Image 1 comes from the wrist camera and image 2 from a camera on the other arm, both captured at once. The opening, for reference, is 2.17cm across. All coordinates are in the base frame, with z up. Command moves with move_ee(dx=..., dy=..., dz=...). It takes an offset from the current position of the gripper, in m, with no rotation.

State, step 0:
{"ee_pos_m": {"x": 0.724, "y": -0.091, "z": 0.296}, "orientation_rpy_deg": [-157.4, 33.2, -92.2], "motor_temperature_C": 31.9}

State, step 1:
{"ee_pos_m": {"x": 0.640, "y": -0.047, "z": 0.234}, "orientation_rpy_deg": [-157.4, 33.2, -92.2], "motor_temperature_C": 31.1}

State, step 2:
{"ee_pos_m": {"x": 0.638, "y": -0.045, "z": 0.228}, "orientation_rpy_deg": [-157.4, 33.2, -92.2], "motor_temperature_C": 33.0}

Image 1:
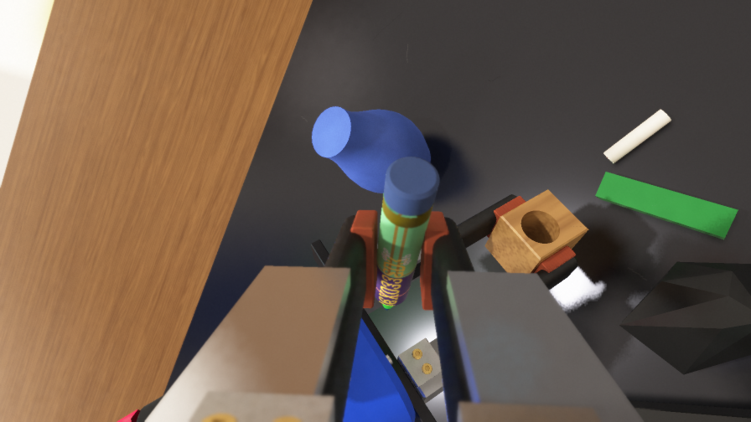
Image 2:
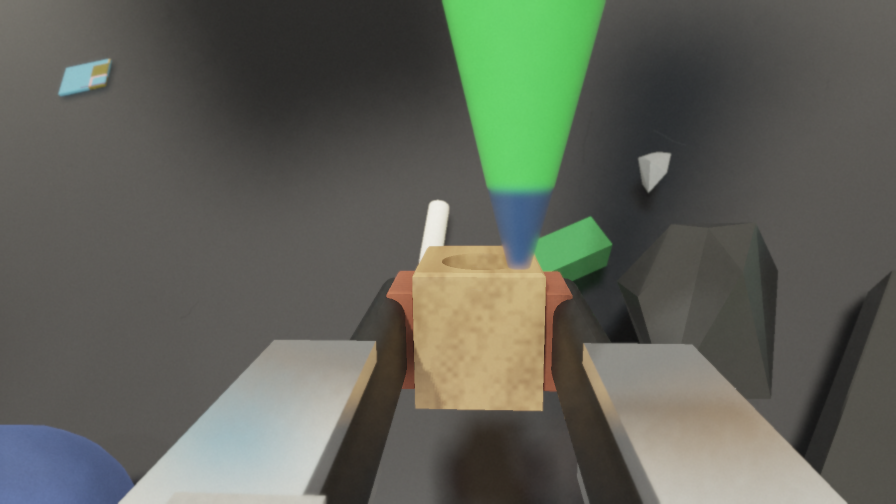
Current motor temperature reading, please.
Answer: 33.0 C

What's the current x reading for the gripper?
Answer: 0.638
